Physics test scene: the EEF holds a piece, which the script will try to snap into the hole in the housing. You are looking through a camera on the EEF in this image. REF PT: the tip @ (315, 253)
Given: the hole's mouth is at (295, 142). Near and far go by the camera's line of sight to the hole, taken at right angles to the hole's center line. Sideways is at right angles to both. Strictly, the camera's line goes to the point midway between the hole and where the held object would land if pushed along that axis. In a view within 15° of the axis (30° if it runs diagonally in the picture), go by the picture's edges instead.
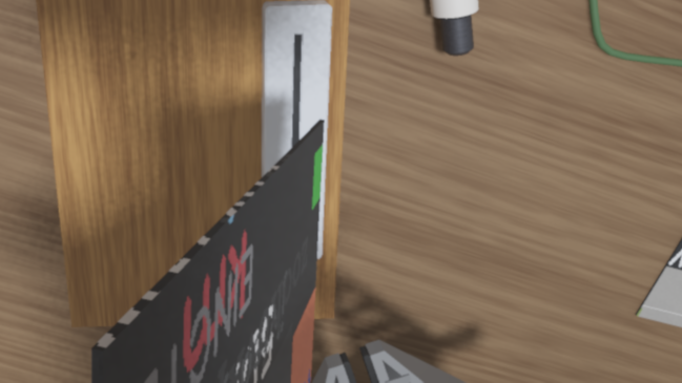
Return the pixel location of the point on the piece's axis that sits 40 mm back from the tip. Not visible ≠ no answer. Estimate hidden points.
(260, 360)
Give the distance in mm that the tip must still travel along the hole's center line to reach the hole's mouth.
37.5 mm
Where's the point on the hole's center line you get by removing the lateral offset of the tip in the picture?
(327, 220)
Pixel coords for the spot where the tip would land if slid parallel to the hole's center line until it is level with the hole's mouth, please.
(286, 168)
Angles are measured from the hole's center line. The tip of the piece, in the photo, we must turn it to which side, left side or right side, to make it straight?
left
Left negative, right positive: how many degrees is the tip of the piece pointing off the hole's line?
17°
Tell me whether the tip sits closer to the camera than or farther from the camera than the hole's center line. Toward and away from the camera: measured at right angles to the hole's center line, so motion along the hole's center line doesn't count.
farther
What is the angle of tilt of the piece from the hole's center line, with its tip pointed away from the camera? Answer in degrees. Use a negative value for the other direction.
18
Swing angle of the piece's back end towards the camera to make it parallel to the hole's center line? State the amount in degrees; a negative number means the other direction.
-18
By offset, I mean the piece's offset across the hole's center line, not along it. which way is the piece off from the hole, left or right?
left
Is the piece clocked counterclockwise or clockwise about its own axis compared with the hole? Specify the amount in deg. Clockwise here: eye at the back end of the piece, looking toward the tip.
clockwise, 1°
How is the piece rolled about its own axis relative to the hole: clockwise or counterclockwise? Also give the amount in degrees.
clockwise, 1°
